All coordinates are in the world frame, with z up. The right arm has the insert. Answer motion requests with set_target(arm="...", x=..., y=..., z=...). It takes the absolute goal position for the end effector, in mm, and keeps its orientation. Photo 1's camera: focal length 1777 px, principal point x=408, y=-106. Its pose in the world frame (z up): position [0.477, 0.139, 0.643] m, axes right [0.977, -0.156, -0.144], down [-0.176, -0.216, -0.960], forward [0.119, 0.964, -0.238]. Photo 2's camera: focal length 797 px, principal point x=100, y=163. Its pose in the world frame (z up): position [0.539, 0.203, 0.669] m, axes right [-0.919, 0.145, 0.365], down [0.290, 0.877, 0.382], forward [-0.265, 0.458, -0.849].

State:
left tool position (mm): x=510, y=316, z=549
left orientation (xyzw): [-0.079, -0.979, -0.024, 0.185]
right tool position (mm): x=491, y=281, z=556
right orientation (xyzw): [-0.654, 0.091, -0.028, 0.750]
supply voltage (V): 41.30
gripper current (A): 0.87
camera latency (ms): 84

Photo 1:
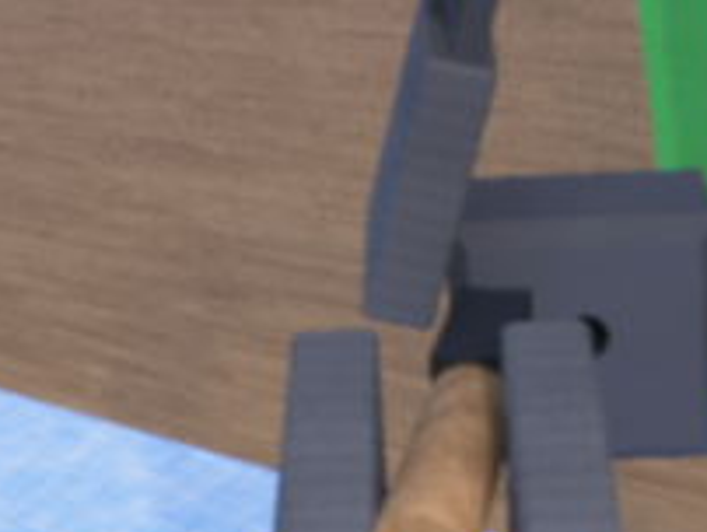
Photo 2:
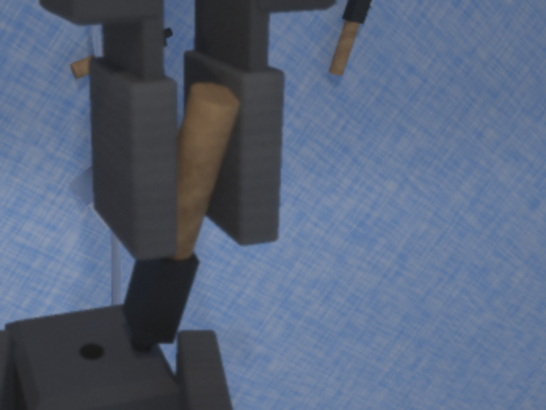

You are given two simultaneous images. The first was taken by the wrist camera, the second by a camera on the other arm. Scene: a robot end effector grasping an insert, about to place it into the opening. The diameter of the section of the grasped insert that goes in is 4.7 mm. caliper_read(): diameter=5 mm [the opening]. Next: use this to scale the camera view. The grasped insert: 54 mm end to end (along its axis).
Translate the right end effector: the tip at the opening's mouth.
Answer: set_target(arm="right", x=500, y=282, z=551)
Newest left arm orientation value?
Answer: [-0.079, -0.979, -0.024, 0.185]
